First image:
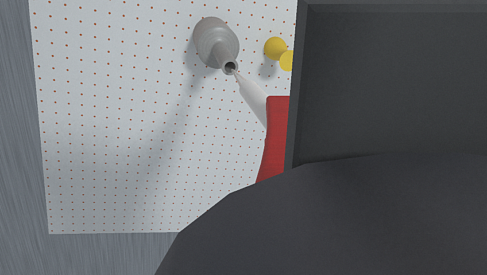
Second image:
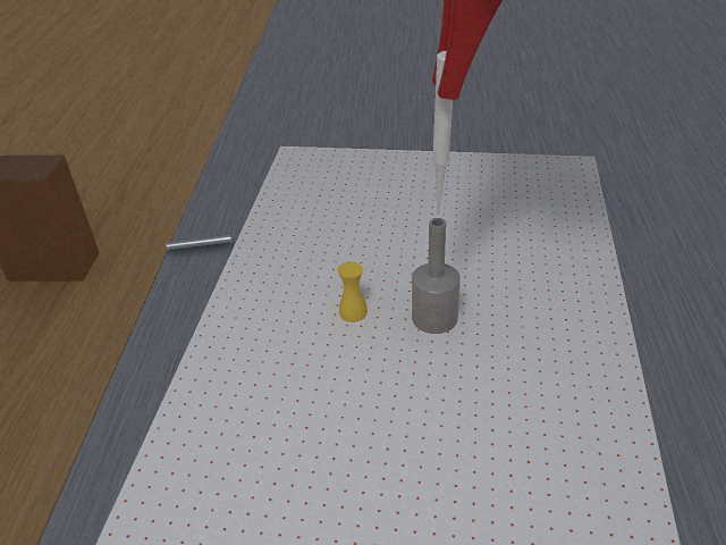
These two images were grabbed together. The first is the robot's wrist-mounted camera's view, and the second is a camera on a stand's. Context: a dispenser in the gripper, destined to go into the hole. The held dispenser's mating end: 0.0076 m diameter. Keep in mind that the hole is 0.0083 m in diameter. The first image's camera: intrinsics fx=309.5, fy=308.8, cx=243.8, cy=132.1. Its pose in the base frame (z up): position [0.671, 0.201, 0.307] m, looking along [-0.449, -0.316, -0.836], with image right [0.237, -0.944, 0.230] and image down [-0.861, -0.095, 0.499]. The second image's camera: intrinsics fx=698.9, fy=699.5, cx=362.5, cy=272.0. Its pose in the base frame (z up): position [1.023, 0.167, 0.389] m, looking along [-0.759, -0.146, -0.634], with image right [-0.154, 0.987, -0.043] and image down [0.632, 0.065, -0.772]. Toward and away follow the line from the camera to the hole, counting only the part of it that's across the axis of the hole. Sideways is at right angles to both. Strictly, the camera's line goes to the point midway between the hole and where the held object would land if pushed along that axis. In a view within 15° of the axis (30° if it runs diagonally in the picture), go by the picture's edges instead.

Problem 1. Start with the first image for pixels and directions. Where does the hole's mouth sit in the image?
[230, 67]

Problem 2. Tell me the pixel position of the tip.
[232, 69]

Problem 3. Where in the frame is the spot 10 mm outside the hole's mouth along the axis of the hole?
[232, 71]

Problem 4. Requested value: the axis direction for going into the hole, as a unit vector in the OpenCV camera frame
[-0.23, -0.50, 0.84]

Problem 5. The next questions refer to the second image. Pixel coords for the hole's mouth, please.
[437, 222]

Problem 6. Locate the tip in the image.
[438, 214]

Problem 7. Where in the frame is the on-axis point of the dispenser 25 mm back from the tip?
[439, 186]

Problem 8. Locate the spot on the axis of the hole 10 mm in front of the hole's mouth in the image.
[438, 211]

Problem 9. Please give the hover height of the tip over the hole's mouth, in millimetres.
7.6

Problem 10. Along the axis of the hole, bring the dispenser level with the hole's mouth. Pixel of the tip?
[437, 223]

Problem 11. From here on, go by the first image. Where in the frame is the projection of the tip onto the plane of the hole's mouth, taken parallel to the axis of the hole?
[230, 66]

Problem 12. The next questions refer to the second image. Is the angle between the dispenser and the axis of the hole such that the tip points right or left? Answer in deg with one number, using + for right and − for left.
-1

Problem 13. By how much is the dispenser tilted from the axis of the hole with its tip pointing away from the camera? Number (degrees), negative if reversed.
+5

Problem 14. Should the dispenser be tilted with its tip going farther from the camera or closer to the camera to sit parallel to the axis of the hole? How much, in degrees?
5° closer
